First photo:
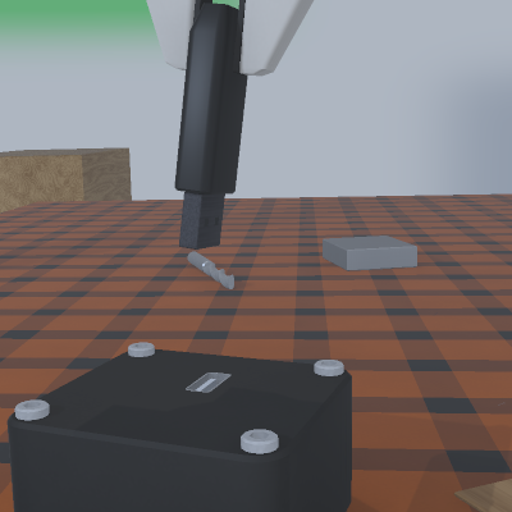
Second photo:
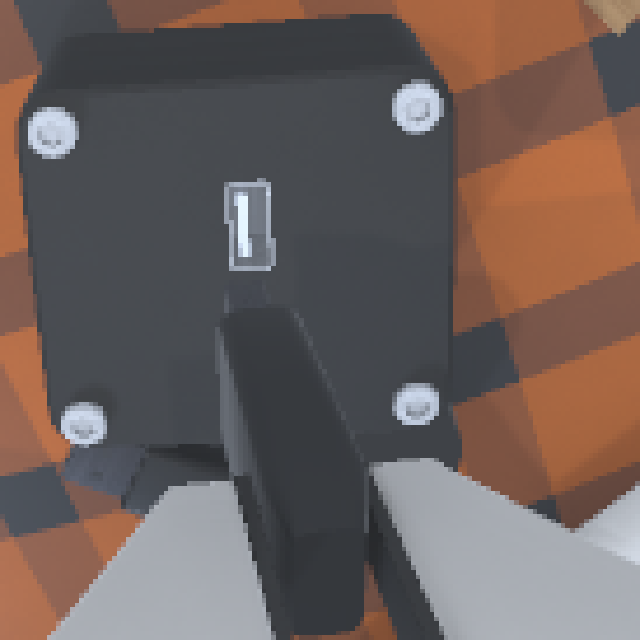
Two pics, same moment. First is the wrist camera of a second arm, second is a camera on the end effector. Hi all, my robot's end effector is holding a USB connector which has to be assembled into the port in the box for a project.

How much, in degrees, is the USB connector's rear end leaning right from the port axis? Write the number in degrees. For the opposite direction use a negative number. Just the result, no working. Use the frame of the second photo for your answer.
+7
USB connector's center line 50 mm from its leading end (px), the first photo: [223, 11]

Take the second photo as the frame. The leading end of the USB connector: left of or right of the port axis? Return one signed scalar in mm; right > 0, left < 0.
-1

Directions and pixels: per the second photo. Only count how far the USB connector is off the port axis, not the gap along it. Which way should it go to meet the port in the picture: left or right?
Right
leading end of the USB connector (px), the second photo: [244, 329]
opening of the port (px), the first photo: [208, 382]
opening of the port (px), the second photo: [249, 226]
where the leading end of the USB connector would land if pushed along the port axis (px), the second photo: [239, 224]
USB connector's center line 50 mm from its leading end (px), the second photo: [327, 579]
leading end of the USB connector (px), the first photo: [199, 246]
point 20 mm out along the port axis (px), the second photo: [254, 290]
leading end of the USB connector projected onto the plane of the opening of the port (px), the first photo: [203, 380]
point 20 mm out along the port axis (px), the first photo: [206, 295]
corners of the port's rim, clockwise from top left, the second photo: [228, 185], [266, 182], [270, 267], [232, 269]

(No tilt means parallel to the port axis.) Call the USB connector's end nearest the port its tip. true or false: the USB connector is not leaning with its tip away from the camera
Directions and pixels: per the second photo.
false

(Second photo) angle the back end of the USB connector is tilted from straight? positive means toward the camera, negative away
+4°
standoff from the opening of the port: 31 mm
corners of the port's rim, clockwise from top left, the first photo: [186, 389], [209, 372], [230, 374], [208, 392]
